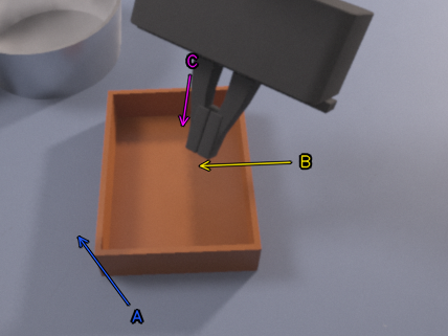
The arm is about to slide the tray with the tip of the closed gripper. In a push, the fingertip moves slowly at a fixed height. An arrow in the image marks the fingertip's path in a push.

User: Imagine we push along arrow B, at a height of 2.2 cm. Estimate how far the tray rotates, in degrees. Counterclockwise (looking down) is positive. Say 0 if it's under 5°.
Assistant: 0
